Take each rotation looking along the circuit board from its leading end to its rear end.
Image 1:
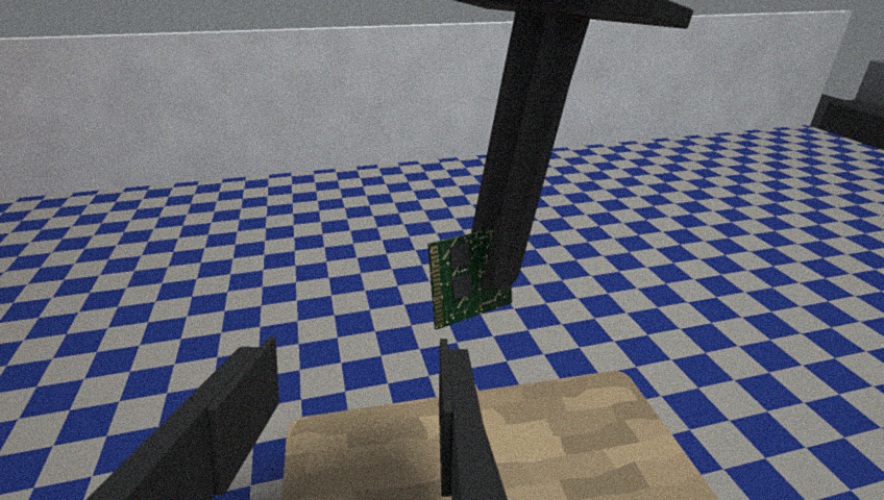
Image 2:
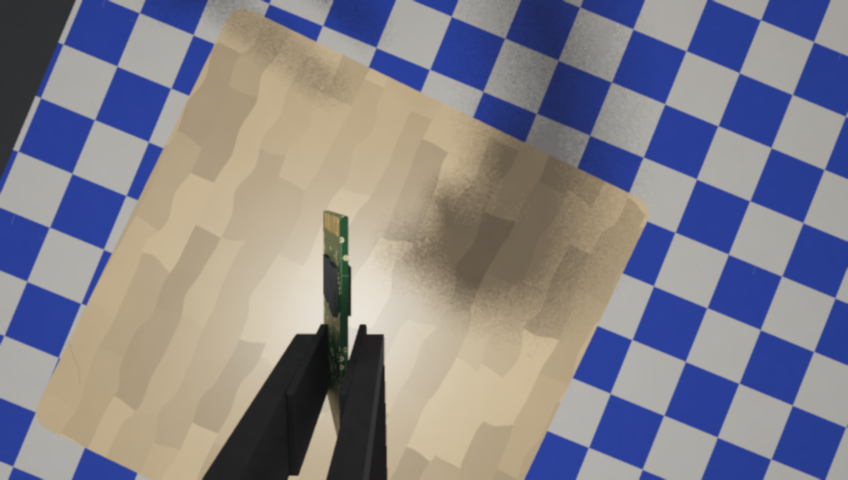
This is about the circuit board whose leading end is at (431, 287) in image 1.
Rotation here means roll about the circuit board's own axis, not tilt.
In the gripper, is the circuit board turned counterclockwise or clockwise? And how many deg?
15° counterclockwise

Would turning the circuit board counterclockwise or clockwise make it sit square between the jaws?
Clockwise
